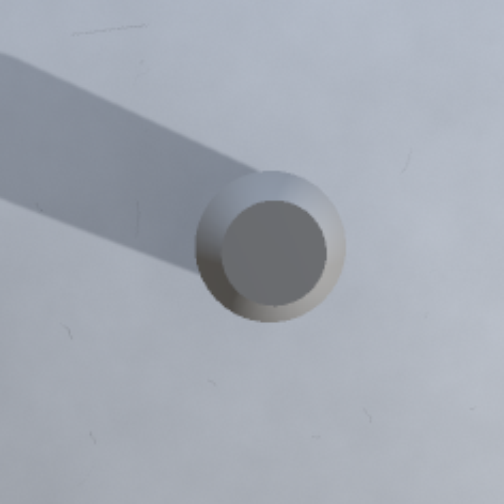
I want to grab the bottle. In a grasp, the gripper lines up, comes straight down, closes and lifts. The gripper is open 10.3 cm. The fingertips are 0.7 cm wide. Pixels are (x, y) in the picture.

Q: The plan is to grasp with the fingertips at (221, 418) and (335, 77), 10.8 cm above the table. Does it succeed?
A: Yes.
